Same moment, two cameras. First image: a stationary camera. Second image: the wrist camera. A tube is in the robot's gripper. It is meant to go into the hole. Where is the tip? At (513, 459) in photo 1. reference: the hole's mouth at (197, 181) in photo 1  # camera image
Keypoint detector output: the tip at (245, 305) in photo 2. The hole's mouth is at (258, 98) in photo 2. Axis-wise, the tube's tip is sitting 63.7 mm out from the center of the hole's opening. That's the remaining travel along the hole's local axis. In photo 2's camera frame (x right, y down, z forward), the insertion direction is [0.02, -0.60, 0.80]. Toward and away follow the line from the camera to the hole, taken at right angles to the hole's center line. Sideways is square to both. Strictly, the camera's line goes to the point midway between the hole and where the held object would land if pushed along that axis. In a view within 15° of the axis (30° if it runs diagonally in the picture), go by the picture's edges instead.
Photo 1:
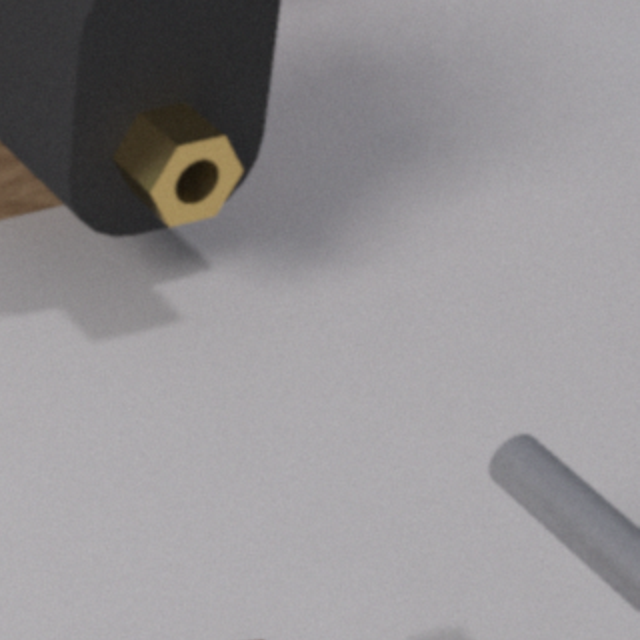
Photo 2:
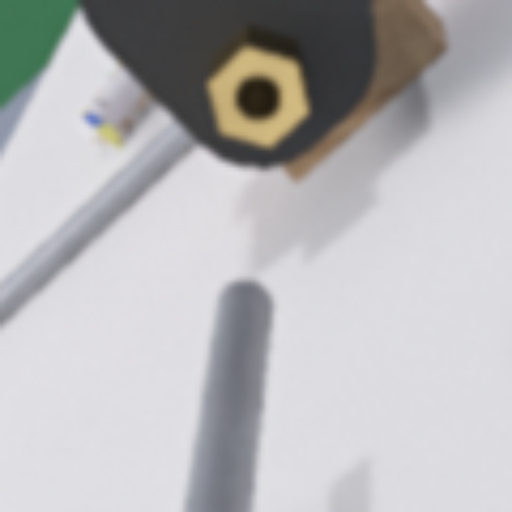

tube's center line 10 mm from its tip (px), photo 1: (573, 511)
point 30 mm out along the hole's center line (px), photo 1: (331, 301)
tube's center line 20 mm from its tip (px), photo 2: (233, 394)
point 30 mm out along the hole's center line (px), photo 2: (254, 186)
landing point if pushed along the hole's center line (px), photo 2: (255, 95)
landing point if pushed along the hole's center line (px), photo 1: (197, 178)
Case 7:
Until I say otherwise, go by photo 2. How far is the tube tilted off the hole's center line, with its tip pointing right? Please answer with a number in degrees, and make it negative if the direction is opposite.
2.2
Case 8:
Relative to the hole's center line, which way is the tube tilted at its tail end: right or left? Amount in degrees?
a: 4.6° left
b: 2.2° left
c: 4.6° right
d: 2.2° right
b
